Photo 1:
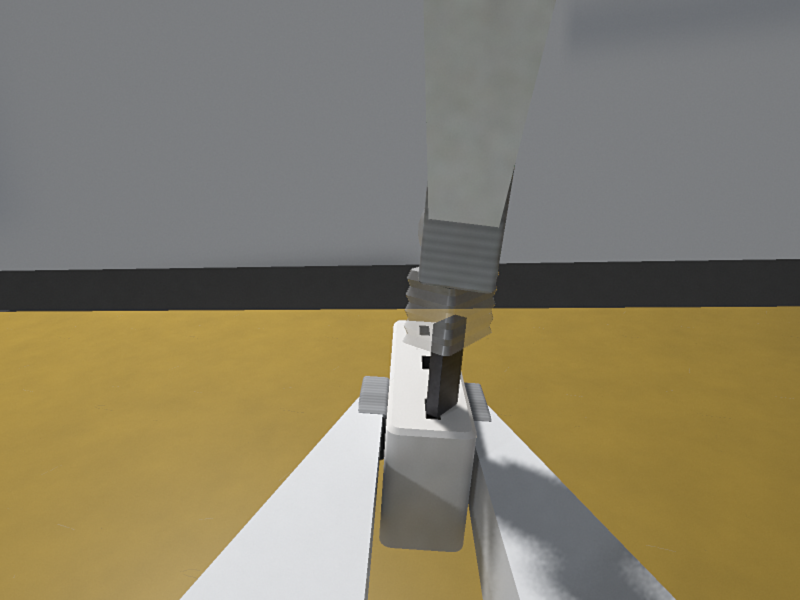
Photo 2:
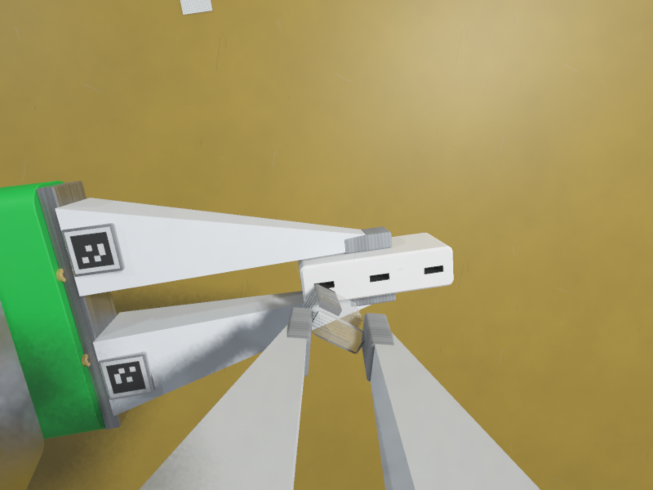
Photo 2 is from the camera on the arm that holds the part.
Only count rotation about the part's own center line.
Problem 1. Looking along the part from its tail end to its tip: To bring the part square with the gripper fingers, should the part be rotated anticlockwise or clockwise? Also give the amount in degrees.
24.9° anticlockwise
